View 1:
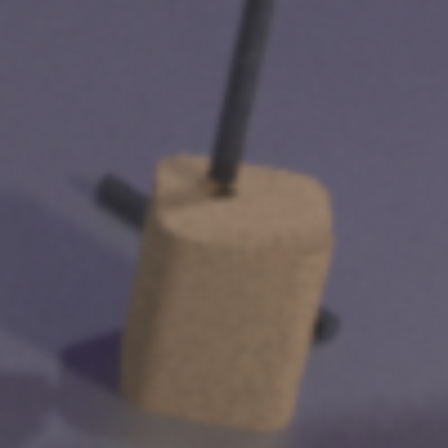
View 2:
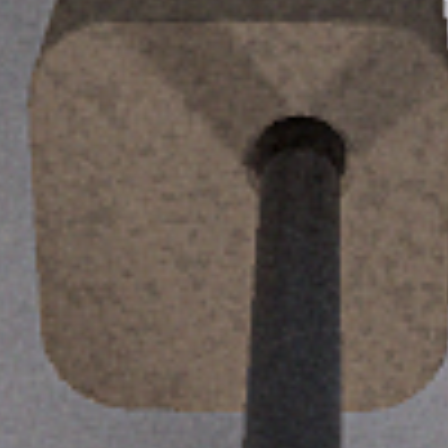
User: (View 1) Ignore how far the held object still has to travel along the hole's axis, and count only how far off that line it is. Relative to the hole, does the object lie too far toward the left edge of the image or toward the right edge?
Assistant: It lies too far toward the right edge.
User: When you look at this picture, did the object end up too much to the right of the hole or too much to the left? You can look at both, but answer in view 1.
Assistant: right
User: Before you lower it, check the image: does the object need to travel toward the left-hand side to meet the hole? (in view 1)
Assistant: Yes
